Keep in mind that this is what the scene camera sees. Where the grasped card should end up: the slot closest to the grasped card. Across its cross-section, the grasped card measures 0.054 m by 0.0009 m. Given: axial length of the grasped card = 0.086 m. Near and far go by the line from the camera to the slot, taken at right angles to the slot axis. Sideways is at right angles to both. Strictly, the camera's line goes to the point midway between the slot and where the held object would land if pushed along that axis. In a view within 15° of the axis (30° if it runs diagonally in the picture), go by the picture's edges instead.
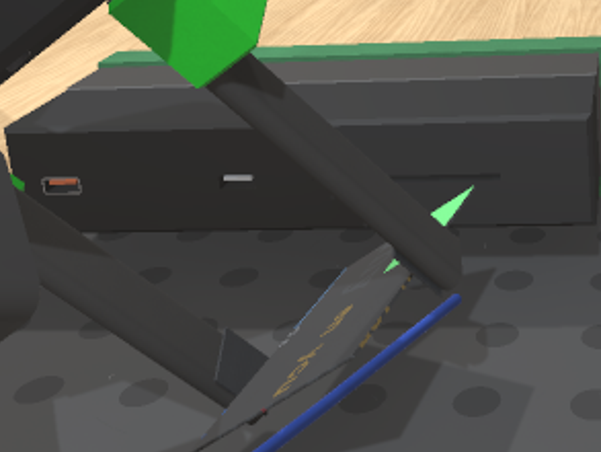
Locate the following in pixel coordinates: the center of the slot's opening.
(417, 178)

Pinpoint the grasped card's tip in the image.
(408, 229)

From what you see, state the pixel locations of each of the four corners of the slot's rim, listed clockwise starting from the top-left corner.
(335, 177), (500, 173), (500, 180), (336, 184)

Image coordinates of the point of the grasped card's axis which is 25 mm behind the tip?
(376, 270)

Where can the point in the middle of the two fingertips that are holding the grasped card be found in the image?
(353, 331)

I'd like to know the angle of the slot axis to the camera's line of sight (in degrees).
27

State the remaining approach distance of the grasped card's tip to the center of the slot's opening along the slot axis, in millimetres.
29 mm

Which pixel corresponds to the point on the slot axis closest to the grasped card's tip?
(398, 217)

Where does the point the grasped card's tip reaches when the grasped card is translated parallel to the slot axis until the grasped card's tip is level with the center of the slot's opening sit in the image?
(427, 189)

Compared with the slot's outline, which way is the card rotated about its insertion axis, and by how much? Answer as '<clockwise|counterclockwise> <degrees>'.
counterclockwise 34

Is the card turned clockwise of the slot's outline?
No.

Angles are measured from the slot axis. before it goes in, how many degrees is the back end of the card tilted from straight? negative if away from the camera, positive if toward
-5°

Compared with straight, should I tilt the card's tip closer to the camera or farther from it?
Farther from the camera.

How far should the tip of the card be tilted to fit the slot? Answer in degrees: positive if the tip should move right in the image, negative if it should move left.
-8°
